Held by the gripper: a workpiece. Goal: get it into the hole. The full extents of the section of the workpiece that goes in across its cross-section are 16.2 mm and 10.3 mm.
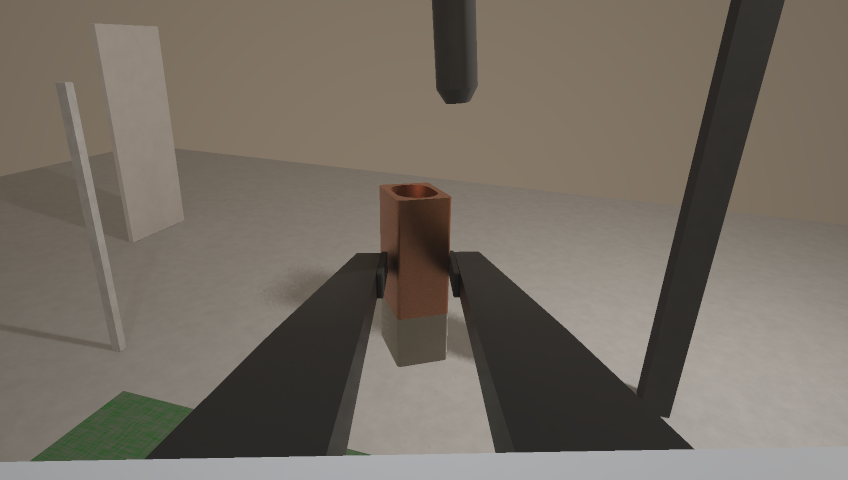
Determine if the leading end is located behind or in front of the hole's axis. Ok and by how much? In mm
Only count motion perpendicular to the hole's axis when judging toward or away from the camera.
behind, 3.9 mm

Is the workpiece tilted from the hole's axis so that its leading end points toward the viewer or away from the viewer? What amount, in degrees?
away, 2°

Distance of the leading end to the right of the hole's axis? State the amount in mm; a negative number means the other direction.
+12.4

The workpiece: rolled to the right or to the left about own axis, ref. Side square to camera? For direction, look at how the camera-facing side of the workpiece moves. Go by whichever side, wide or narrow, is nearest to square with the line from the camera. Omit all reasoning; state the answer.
left

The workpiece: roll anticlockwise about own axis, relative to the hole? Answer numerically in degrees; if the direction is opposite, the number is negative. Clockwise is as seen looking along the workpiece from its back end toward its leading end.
-36

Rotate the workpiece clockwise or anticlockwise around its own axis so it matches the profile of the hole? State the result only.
anticlockwise

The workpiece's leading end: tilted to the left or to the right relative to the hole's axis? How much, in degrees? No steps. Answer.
right, 4°

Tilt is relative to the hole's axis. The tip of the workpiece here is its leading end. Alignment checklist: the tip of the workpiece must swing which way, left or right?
left

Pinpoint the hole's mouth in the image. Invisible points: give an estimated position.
(413,190)

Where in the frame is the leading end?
(457,102)

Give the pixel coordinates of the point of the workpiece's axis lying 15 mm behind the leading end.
(455,46)

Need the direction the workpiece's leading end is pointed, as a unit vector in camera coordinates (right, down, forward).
[0.06, 0.94, 0.34]

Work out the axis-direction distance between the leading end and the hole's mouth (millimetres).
25.4 mm

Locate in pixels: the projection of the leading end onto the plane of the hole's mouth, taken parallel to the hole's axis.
(455,188)

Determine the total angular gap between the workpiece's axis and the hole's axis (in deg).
4°
